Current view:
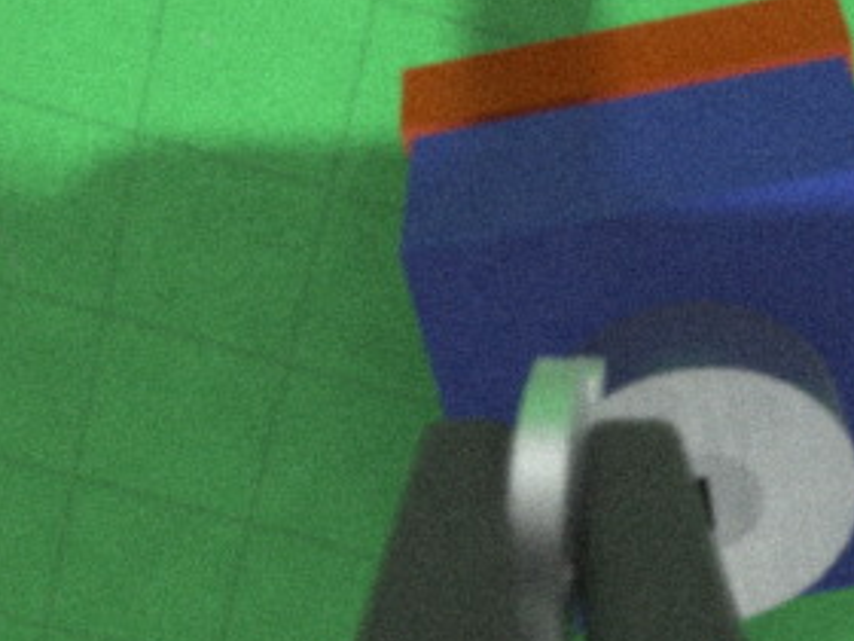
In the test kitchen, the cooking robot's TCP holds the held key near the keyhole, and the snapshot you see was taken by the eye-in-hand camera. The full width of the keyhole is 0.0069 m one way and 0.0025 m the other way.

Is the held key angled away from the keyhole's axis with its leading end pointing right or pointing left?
Right
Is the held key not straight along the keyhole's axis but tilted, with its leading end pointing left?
No
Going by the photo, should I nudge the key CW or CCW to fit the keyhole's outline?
Nudge it 11° CCW.
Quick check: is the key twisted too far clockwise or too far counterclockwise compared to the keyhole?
clockwise
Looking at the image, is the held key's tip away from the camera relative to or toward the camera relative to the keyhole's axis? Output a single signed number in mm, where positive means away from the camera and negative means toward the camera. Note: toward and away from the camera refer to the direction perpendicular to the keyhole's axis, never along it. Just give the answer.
-23
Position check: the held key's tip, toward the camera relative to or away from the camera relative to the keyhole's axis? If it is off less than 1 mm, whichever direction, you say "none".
Toward
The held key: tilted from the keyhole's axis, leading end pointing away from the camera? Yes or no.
Yes
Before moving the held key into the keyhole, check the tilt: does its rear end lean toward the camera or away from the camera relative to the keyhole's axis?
Toward
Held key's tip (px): [590, 370]
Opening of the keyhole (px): [699, 504]
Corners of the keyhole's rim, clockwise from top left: [681, 479], [707, 474], [717, 530], [692, 534]
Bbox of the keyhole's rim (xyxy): [681, 474, 717, 534]
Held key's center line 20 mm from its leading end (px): [566, 465]
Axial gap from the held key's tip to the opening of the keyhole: 9 mm
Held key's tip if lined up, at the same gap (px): [709, 563]
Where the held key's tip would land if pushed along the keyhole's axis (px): [586, 316]
